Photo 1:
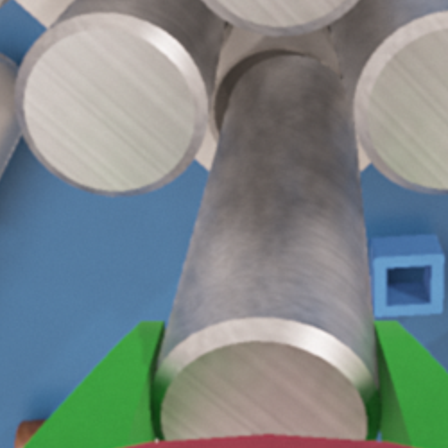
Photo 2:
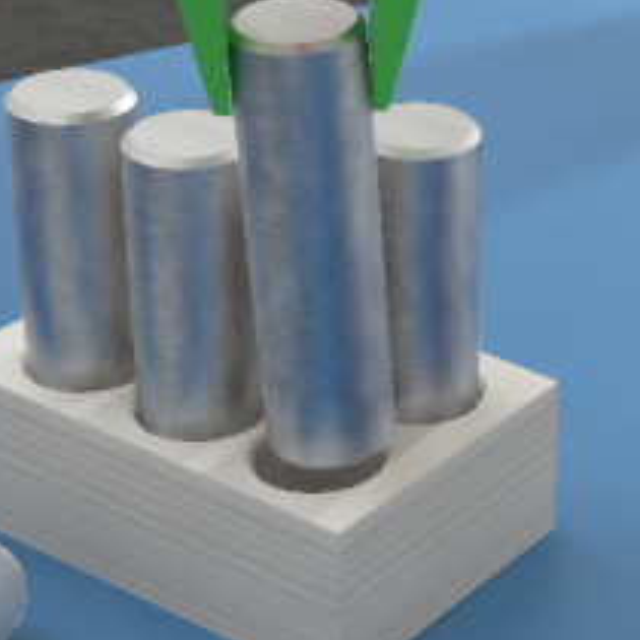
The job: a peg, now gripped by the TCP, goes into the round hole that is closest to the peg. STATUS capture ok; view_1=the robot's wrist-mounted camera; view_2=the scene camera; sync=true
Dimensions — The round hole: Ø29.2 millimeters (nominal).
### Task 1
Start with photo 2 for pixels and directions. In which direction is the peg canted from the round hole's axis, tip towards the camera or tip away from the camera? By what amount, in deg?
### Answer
away, 1 degree

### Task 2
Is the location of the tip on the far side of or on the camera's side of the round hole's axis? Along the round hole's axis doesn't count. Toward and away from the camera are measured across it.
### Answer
far side
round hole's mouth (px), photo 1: [277, 113]
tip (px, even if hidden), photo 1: [291, 113]
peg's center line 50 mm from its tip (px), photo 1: [281, 216]
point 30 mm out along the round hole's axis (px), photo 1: [278, 164]
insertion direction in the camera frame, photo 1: [0.00, -0.44, 0.90]
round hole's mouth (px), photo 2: [318, 453]
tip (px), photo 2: [332, 438]
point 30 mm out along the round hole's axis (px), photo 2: [315, 339]
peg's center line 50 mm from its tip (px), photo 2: [315, 246]
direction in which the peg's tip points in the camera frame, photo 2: [-0.05, 0.88, 0.48]
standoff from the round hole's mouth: 3.2 mm
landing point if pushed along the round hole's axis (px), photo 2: [332, 450]
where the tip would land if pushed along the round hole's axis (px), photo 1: [290, 109]

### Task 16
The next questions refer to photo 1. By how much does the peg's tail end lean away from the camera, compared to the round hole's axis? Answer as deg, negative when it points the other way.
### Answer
+1

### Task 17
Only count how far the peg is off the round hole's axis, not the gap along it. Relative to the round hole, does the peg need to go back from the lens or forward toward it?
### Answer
Back from the lens, 0.9 mm.
